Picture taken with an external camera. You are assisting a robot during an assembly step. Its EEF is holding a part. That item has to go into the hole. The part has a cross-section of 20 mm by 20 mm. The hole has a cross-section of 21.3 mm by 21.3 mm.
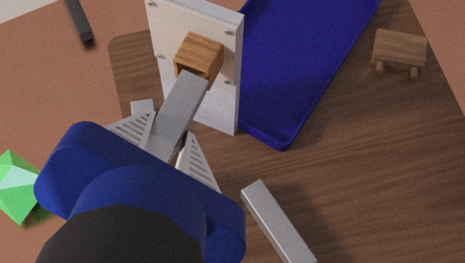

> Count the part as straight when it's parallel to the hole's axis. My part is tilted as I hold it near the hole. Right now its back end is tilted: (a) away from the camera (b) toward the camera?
b
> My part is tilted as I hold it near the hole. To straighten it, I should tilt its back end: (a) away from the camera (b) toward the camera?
a
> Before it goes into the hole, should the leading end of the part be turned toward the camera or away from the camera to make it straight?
toward
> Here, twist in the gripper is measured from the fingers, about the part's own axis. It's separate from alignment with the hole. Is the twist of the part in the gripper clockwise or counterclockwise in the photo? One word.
counterclockwise
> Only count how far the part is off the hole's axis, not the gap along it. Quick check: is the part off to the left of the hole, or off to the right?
It's off to the right.
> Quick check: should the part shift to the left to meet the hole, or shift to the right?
It should shift to the left.
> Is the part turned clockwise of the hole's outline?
Yes.
